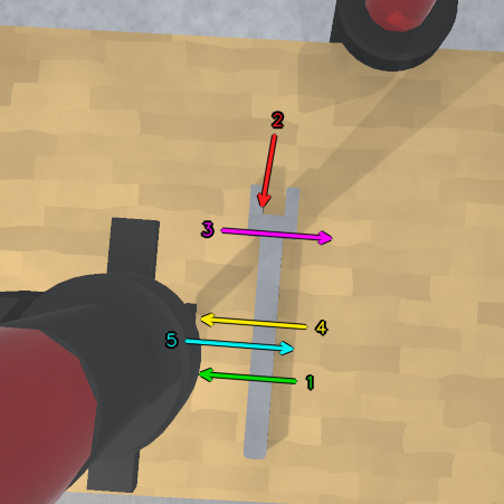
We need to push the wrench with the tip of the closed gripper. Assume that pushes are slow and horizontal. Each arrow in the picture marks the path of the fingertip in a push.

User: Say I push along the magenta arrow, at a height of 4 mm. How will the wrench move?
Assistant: It slides, and turns clockwise by about 30° (seen from above).
